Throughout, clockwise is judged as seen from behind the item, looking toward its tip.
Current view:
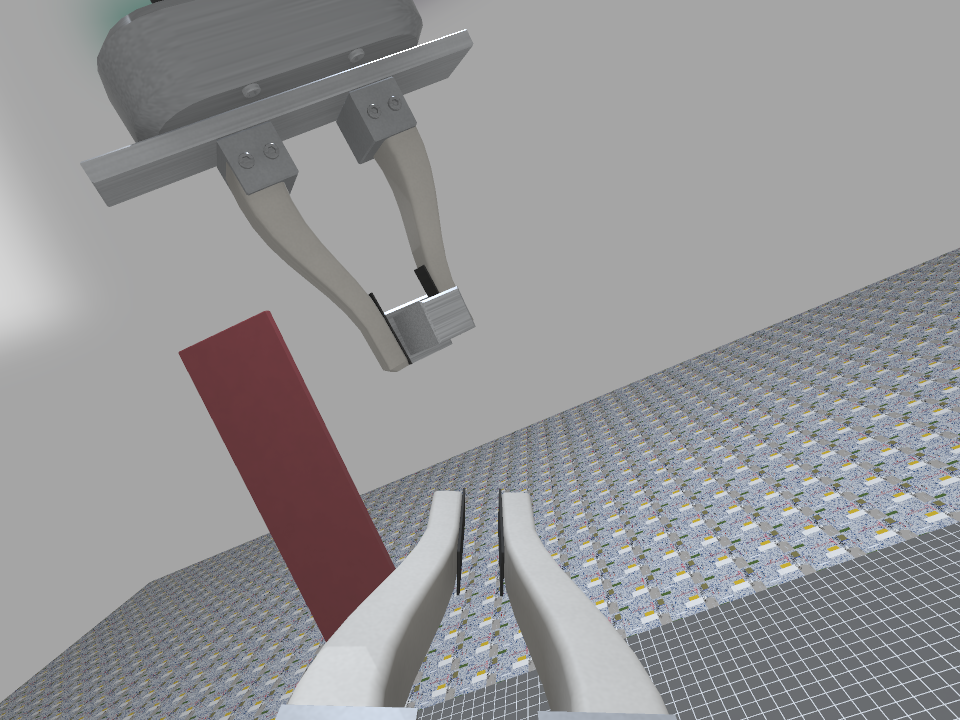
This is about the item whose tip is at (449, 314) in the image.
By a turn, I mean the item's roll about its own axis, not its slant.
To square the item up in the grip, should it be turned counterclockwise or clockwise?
clockwise
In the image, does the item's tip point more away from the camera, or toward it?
toward
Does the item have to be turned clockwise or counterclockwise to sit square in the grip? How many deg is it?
6° clockwise
